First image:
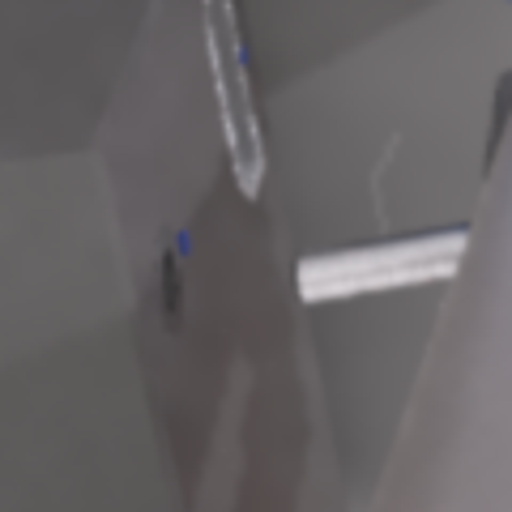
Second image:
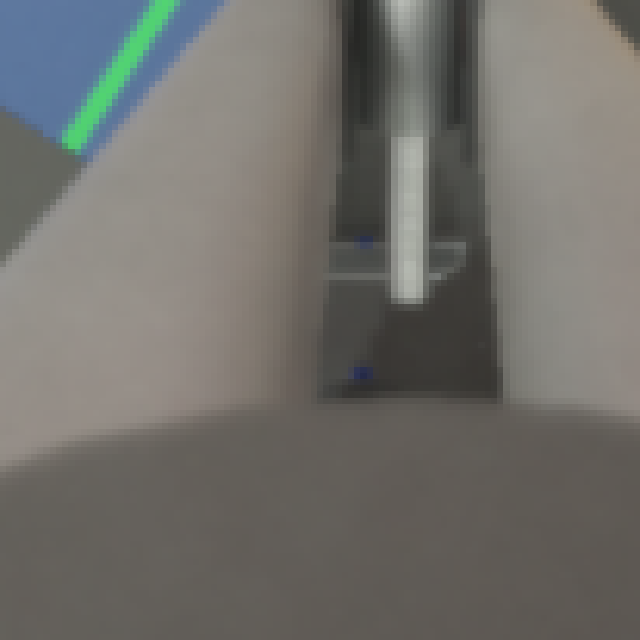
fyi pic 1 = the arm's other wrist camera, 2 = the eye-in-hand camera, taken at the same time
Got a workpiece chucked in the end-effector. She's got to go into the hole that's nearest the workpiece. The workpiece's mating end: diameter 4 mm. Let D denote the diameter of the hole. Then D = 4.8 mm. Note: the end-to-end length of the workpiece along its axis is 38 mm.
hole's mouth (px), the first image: (169, 280)
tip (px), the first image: (294, 279)
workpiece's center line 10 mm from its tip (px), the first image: (421, 256)
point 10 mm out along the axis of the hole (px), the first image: (300, 261)
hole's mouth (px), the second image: (361, 399)
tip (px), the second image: (409, 300)
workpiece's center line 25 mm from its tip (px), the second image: (410, 49)
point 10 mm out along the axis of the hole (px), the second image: (360, 306)
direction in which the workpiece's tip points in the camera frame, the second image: [0.00, 0.98, 0.19]
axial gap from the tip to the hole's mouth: 8.0 mm
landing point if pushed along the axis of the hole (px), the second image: (409, 372)
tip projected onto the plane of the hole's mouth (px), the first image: (193, 293)

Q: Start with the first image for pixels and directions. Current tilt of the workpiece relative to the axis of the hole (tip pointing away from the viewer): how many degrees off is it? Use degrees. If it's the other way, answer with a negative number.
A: -4

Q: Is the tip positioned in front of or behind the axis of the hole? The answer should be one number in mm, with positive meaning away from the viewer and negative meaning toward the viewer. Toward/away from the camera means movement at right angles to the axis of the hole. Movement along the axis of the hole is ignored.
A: 7.1

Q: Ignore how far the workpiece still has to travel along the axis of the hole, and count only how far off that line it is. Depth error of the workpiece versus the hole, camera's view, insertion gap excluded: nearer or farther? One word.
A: farther

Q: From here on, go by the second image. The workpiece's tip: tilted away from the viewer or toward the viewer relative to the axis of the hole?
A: toward

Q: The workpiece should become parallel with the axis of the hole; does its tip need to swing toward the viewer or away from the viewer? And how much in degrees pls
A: away, 4°
